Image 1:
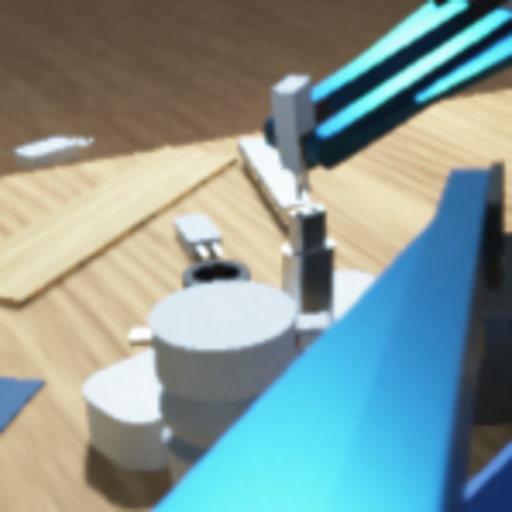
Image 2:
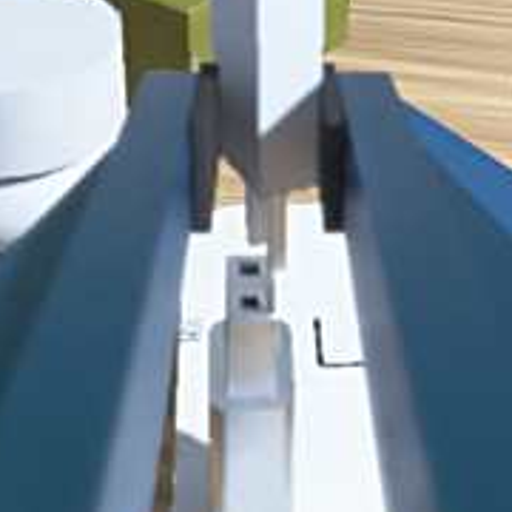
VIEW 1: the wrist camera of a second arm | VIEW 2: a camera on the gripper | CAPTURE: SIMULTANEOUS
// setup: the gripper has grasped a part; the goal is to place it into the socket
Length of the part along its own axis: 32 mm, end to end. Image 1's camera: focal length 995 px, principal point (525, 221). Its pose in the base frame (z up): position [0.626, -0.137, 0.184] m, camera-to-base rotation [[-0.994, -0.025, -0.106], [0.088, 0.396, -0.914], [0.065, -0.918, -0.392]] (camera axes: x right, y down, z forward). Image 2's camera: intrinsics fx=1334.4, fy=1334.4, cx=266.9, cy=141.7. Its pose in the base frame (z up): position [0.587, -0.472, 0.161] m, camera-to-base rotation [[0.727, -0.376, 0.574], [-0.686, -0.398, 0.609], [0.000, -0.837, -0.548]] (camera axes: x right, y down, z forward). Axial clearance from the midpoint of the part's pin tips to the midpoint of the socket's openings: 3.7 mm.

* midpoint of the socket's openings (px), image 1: (307, 210)
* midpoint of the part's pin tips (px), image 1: (303, 196)
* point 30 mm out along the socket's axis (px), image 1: (304, 105)
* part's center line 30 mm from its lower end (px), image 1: (291, 92)
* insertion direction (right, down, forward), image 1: [-0.06, 0.92, 0.39]
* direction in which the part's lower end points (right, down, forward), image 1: [-0.01, 0.88, 0.47]
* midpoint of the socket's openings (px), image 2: (250, 283)
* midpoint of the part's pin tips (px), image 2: (265, 254)
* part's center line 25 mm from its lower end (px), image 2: (264, 21)
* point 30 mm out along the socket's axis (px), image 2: (247, 20)
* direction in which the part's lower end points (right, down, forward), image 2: [0.00, 0.89, 0.46]
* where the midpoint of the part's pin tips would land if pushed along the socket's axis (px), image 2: (266, 283)
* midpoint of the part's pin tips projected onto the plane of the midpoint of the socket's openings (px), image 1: (303, 208)

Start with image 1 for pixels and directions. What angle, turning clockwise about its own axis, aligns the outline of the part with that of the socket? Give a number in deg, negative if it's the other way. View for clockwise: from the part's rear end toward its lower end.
23

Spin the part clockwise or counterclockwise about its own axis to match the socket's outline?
clockwise

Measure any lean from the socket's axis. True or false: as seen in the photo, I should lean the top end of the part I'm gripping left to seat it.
False

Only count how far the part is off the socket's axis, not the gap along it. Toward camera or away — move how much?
1 mm toward the camera.

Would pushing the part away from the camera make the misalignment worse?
Yes

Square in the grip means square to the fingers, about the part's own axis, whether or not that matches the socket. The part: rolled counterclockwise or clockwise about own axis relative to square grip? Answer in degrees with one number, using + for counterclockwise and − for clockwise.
25

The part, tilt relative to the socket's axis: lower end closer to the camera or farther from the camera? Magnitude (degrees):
farther, 4 deg

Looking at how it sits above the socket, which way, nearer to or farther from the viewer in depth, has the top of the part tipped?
Toward the viewer
